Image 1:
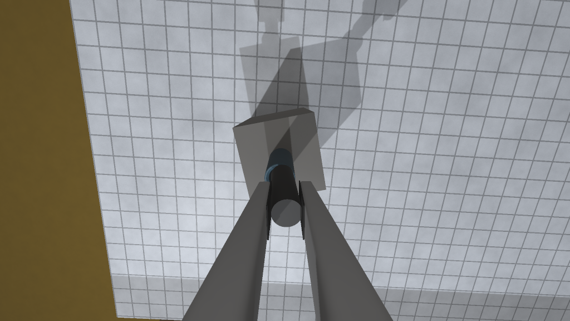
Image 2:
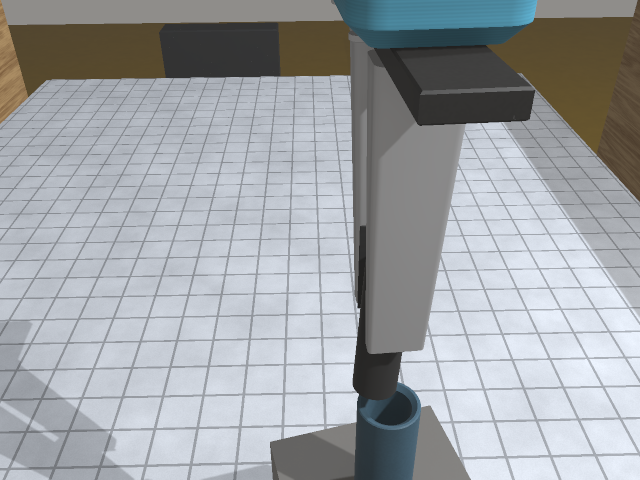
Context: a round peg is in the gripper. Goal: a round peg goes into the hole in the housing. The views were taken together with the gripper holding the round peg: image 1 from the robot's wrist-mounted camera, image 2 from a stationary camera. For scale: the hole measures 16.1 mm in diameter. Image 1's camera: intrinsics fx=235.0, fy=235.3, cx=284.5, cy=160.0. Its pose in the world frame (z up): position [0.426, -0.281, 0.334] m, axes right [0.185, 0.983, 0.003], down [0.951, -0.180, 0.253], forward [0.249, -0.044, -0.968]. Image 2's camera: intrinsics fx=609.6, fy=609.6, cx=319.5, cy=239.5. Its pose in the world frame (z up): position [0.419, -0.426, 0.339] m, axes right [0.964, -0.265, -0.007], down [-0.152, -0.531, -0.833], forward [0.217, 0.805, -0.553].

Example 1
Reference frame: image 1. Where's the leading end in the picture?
[282, 175]

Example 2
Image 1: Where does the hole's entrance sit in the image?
[279, 178]

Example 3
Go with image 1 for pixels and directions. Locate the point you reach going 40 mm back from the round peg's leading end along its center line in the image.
[285, 204]

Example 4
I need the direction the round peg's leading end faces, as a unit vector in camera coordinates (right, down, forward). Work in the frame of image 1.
[-0.06, -0.32, 0.95]

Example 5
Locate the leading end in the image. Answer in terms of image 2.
[374, 384]

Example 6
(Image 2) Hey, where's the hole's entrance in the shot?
[389, 403]

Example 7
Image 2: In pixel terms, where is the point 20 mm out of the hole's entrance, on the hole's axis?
[392, 361]

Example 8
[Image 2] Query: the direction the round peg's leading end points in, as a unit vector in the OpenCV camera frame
[-0.05, 0.86, 0.50]

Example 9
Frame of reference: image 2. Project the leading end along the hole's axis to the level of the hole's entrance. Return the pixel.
[373, 400]

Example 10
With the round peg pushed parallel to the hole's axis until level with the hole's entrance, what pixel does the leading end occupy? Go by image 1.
[282, 171]

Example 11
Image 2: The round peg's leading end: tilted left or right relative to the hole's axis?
left

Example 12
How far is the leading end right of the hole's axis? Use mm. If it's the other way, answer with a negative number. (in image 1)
1.6

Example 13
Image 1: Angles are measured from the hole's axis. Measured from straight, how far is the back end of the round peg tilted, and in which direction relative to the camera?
4°, away from the camera
